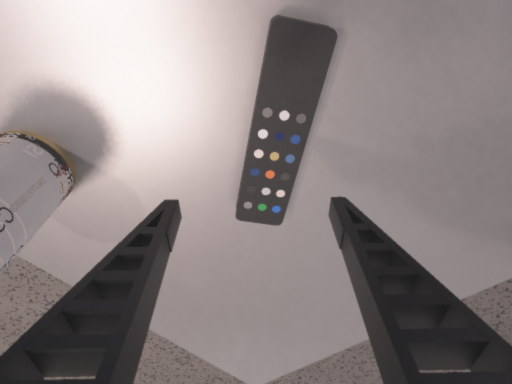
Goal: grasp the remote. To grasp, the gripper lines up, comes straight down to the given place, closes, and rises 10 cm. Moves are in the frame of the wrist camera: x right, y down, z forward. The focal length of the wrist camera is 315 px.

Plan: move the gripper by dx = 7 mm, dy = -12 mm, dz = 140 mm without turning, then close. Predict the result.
It's held firmly, and lifts cleanly.
